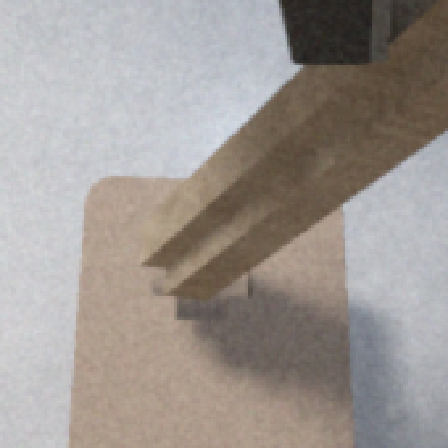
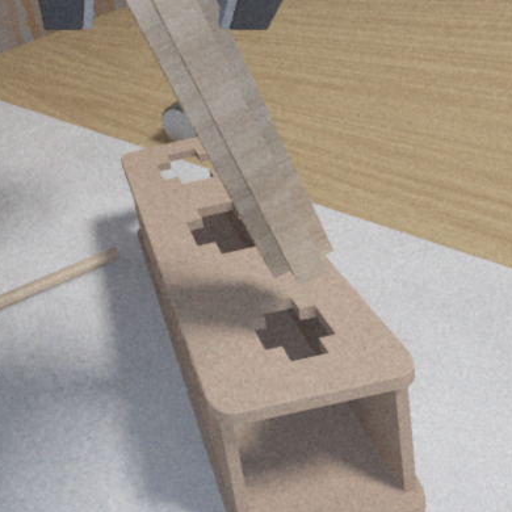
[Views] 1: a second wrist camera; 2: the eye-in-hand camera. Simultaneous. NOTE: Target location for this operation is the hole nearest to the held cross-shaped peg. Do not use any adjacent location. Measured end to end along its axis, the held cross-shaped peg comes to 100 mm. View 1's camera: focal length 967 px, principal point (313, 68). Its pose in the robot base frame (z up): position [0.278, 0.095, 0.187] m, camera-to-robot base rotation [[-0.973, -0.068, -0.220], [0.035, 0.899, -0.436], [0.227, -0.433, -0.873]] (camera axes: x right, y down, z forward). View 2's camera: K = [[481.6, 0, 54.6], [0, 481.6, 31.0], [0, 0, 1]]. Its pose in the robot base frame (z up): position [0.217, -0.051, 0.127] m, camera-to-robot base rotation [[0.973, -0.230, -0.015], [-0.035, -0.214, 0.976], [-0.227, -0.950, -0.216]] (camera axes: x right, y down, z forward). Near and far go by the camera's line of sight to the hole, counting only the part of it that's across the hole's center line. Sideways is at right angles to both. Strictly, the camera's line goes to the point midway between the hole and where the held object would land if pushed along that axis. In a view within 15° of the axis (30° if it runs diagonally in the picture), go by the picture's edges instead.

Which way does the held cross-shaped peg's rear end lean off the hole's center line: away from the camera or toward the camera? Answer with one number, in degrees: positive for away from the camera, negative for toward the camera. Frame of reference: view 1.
11.4
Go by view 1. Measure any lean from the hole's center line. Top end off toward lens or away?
away
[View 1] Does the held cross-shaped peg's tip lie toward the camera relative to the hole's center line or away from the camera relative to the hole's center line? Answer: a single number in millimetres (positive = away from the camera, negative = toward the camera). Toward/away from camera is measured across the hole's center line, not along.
-4
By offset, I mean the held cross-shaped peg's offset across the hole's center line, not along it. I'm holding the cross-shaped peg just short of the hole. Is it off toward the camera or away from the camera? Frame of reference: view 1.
It's off toward the camera.
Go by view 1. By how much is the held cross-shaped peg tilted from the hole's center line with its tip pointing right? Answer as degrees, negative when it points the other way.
-13.1
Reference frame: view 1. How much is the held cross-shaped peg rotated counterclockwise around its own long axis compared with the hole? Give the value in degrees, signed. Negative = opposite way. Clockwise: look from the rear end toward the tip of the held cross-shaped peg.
-1.6
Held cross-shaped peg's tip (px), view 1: (187, 250)
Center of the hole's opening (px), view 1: (202, 270)
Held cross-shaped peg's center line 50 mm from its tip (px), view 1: (348, 116)
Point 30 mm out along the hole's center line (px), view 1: (227, 221)
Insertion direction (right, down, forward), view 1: [-0.23, 0.43, 0.87]
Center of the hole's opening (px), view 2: (290, 326)
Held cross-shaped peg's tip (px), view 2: (296, 253)
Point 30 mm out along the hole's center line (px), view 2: (275, 226)
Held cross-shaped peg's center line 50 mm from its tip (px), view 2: (218, 98)
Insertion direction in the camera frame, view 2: [0.23, 0.95, 0.22]
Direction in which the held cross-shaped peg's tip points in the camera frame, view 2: [0.49, 0.82, 0.28]
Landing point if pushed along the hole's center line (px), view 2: (305, 317)
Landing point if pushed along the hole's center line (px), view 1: (175, 279)
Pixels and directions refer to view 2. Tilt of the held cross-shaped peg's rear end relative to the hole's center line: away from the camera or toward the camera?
Toward
